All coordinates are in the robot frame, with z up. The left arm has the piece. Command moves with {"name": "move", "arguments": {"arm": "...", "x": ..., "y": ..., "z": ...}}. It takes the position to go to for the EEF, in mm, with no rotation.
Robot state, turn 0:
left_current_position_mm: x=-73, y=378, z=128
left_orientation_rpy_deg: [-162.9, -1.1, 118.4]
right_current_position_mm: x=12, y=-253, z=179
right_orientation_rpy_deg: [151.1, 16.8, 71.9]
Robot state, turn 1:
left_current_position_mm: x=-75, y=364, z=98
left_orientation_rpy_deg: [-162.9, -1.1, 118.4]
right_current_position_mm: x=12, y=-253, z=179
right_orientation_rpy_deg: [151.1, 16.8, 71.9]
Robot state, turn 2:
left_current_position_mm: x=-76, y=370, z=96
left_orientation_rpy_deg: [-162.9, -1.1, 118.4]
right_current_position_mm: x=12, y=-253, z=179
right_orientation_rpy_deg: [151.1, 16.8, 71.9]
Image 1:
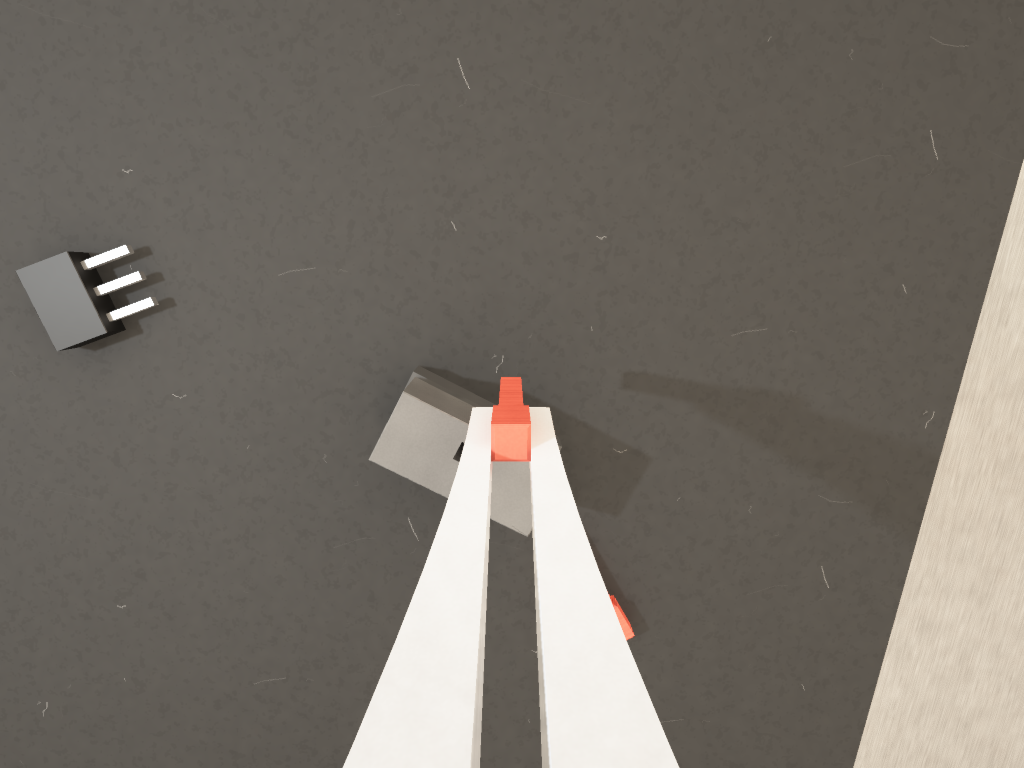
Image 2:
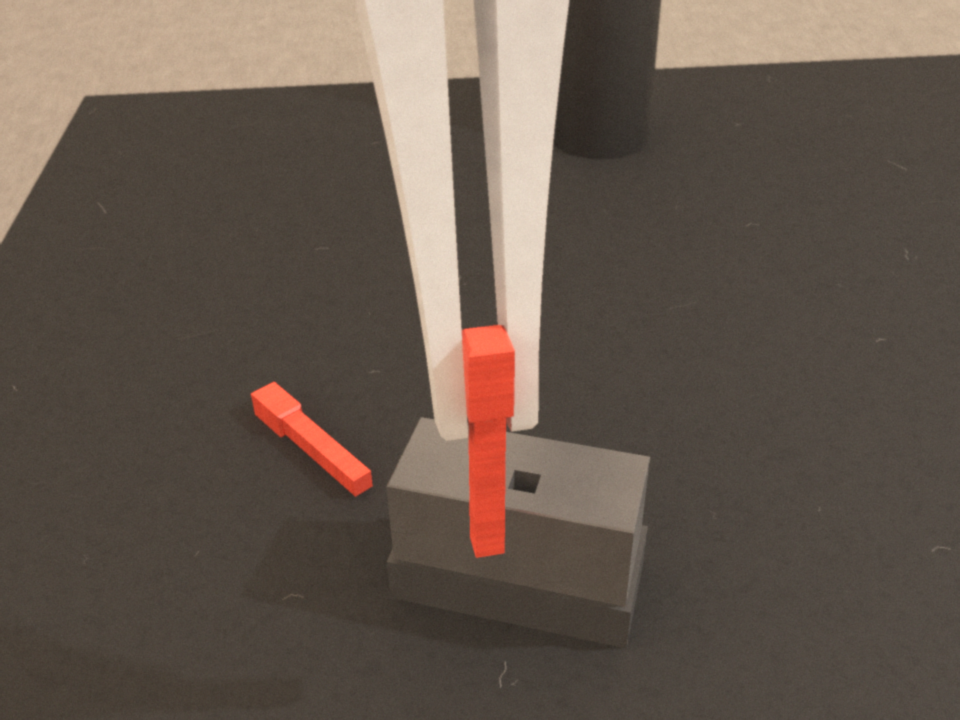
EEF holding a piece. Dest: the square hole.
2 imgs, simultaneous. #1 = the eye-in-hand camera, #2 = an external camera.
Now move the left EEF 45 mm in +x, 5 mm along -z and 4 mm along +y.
{"name": "move", "arguments": {"arm": "left", "x": -31, "y": 374, "z": 91}}
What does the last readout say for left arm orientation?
[-162.9, -1.1, 118.4]
